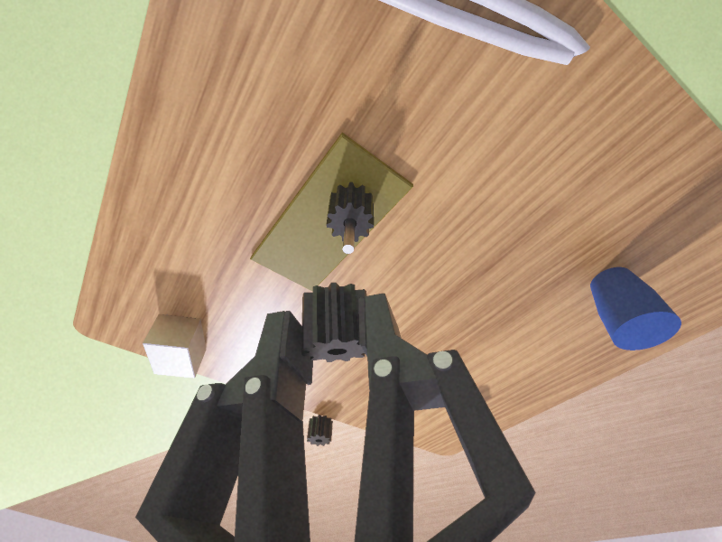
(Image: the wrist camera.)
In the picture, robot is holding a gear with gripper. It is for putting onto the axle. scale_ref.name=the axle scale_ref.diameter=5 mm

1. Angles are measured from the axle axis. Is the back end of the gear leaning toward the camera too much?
No
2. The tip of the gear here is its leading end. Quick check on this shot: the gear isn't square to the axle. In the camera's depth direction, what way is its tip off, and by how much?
Toward the camera, 18°
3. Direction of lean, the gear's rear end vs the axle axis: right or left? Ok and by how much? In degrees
6° right
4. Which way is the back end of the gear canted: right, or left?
It's canted right.
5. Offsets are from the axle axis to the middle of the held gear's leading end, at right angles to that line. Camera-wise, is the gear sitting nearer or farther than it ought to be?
nearer
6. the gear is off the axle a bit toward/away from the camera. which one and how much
toward, 9.1 mm
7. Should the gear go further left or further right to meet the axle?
right
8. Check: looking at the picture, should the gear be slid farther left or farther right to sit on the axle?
Farther right
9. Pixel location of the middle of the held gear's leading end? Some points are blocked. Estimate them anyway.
(335, 297)
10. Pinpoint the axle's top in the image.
(348, 249)
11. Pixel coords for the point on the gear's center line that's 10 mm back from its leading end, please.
(336, 324)
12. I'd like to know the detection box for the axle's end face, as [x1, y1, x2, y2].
[342, 244, 353, 253]
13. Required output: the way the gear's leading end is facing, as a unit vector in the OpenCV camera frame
[-0.06, -0.86, 0.51]
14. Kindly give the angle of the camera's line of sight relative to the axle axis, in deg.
39
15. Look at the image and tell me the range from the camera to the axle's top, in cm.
16.7 cm
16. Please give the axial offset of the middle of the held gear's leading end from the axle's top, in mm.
38.6
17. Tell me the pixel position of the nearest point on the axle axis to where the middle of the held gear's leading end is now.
(343, 315)
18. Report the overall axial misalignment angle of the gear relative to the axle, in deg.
19
